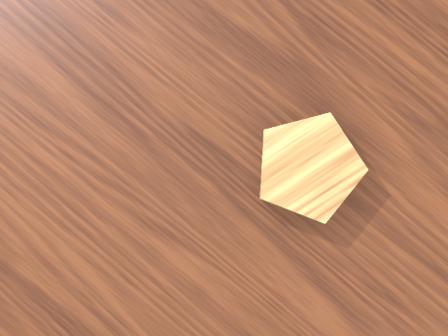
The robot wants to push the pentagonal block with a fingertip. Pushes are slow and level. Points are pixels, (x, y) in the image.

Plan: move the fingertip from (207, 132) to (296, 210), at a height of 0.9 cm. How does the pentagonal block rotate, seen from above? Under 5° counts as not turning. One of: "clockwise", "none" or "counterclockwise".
counterclockwise
